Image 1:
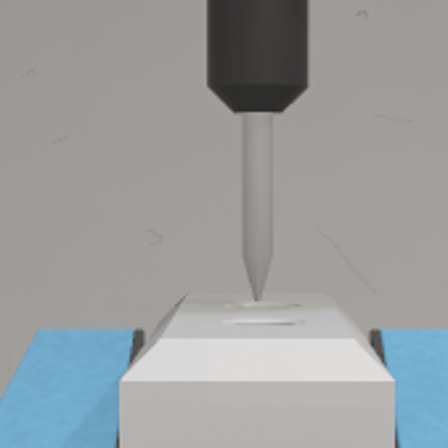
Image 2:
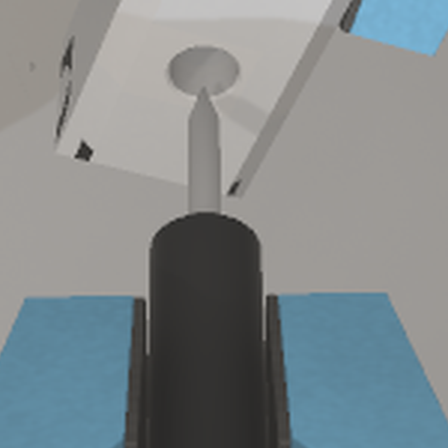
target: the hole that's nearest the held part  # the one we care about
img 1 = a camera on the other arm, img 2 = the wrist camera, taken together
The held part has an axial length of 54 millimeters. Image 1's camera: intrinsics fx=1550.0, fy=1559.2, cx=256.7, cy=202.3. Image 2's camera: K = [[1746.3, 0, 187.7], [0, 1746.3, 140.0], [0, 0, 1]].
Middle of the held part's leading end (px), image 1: [257, 301]
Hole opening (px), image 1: [263, 305]
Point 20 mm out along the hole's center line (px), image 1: [263, 43]
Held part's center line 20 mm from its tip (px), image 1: [257, 42]
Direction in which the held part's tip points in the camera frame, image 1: [0.00, 1.00, 0.02]
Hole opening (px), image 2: [203, 74]
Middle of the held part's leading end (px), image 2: [203, 88]
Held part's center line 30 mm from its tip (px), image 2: [207, 406]
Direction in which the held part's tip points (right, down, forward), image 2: [0.00, -0.71, 0.71]
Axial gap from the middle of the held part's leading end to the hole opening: 0.2 mm
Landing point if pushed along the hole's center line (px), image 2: [203, 87]
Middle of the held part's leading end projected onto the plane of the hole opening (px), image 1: [257, 303]
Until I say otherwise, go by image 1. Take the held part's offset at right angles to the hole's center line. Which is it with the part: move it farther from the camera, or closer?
Move it closer to the camera, 1.3 mm.
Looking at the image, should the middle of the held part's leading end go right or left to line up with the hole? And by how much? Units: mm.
Right, 0.4 mm
